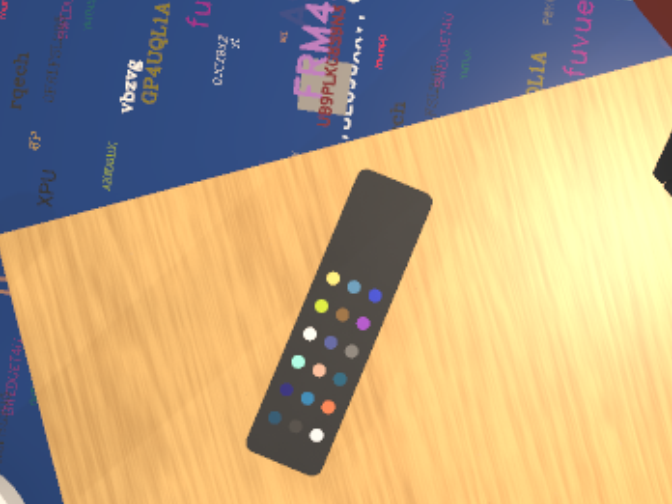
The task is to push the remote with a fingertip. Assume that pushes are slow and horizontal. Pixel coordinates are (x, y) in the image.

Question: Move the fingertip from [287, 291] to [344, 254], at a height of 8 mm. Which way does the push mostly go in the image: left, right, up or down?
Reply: right

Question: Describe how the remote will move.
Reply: It slides, and turns clockwise by about 10° (seen from above).
